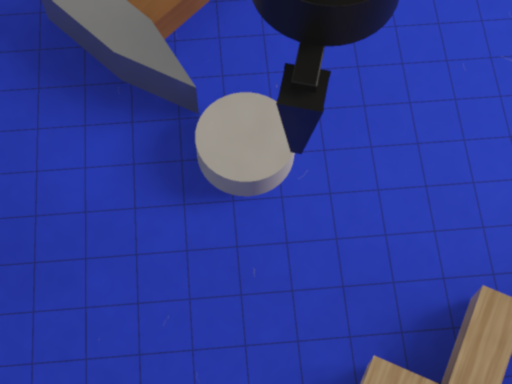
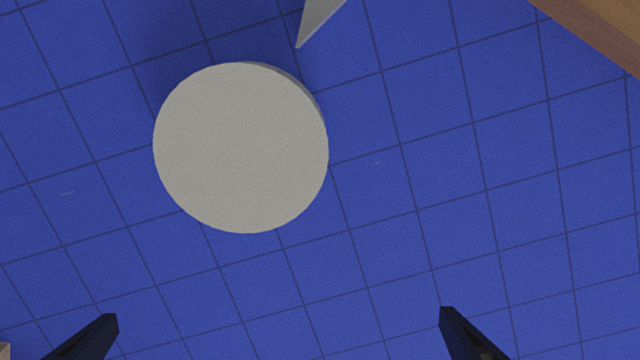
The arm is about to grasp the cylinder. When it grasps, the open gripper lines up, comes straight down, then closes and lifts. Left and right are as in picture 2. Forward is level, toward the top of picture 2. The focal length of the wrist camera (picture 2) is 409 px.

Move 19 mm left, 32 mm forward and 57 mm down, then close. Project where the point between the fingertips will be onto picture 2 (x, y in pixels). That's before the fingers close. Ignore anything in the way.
[237, 148]

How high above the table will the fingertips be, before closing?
11 mm

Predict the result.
It's held firmly, and lifts cleanly.
